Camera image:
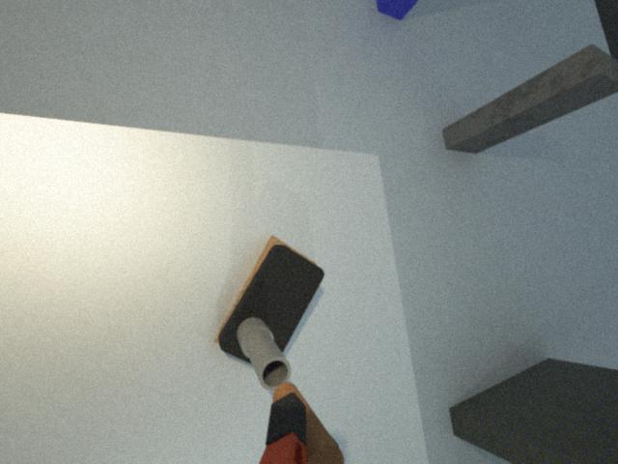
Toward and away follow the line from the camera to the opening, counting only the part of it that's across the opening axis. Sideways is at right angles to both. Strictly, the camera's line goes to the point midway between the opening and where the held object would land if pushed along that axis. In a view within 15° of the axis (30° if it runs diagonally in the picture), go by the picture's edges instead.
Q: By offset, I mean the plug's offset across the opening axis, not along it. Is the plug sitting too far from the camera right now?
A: Yes

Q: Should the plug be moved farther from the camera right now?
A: No
